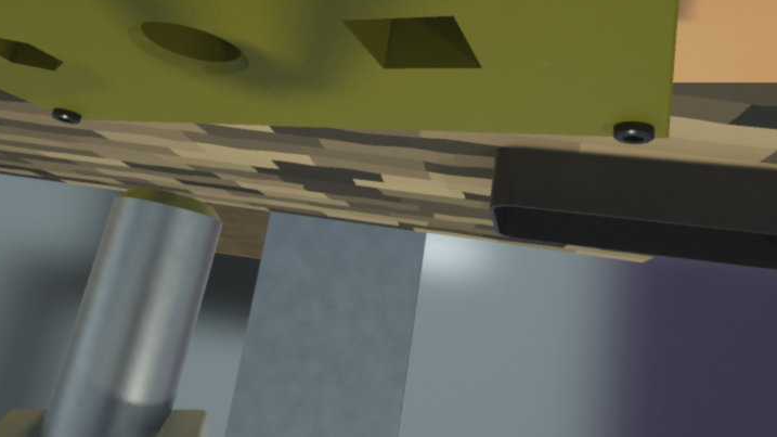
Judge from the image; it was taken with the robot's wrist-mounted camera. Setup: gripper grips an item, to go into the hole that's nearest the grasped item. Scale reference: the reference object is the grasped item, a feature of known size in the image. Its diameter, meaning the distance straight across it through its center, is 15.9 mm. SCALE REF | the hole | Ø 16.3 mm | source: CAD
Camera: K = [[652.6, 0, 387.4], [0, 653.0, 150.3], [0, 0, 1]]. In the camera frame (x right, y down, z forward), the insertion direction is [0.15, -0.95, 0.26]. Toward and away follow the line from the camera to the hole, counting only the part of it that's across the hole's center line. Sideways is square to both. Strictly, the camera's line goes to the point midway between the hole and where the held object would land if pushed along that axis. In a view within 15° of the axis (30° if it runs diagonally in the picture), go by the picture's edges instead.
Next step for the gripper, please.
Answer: Swing the item's back end 2.3° right, pivoting on its tip. Shift the item 3.1 mm left and 3.7 mm to the far side. Then guide it straight in.
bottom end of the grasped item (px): (173, 198)
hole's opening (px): (189, 50)
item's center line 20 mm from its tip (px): (133, 333)
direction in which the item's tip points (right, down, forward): [0.20, -0.95, 0.26]
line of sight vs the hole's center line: 69.8°
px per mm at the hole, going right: 6.4
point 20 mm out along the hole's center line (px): (159, 166)
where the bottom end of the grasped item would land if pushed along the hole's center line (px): (210, 47)
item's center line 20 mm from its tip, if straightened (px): (139, 335)
